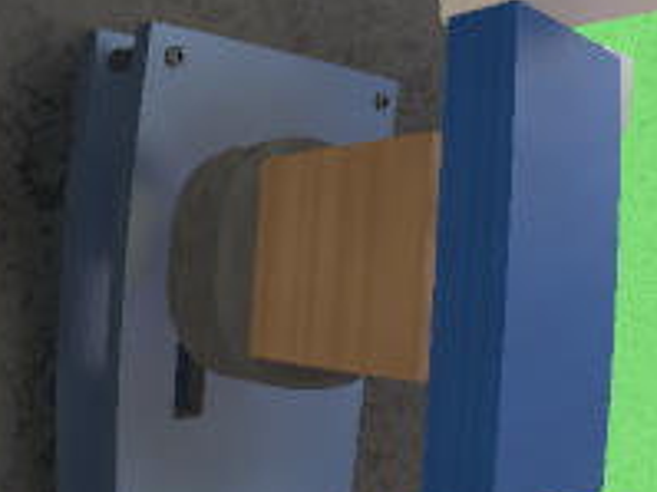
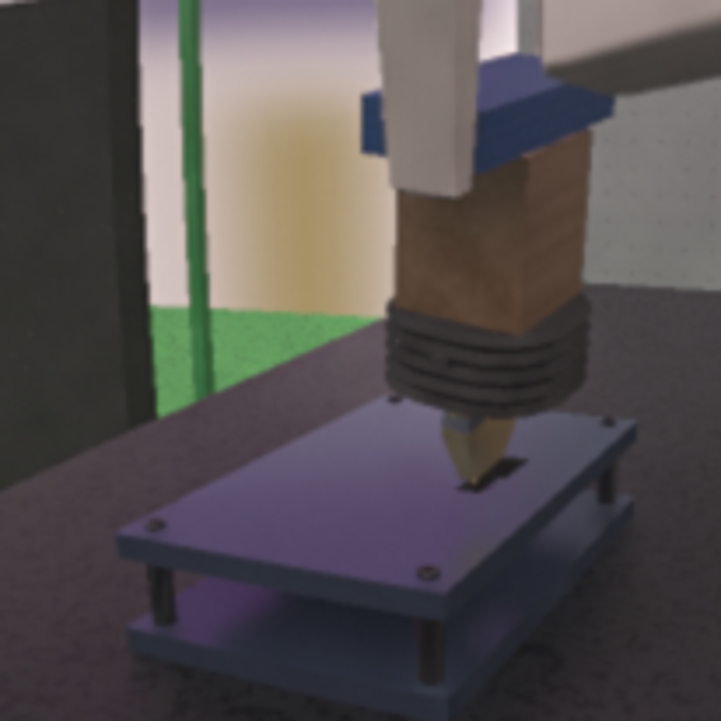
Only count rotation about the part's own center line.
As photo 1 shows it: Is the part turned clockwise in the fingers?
Yes
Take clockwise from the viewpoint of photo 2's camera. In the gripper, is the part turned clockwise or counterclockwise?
Clockwise
